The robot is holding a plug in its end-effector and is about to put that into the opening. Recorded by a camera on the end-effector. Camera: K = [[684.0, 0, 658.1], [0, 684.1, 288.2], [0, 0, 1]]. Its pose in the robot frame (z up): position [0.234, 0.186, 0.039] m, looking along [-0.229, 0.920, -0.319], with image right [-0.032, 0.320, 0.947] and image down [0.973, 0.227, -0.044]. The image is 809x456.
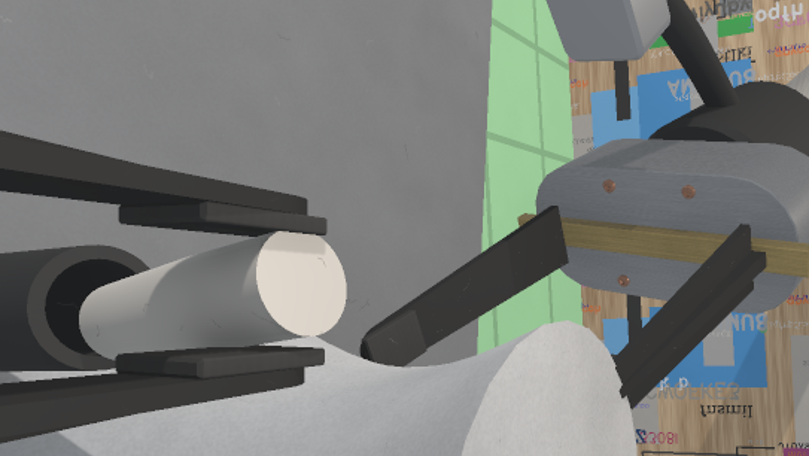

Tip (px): (122, 321)
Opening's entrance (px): (101, 307)
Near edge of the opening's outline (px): (45, 309)
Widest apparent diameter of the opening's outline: 107 px
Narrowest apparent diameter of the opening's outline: 97 px
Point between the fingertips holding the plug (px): (288, 291)
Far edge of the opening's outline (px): (151, 305)
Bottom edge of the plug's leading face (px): (128, 360)
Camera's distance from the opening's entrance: 13.6 cm
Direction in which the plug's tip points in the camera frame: [-0.94, 0.17, 0.31]
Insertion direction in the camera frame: [-0.95, 0.04, 0.32]
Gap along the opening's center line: 0.0017 m
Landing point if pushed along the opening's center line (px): (115, 322)
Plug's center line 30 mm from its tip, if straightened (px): (269, 316)

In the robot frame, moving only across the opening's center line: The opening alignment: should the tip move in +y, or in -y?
-y

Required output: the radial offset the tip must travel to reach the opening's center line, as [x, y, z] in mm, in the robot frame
[-1.9, -2.4, 0.0]

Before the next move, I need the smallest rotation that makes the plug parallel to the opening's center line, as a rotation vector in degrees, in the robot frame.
[-1, 7, 0]

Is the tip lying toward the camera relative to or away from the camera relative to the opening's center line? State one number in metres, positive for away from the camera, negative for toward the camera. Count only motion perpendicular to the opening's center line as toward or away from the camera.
0.0019

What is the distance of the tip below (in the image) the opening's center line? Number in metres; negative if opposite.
0.0024

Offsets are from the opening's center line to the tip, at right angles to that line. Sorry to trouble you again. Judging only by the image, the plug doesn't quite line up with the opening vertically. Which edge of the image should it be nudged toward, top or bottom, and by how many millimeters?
Top, 2.4 mm

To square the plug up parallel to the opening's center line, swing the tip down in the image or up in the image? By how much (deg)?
Up, 7.2°

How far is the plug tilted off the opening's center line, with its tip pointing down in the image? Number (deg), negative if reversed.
7.2

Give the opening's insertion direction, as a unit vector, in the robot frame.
[0.00, 0.00, -1.00]
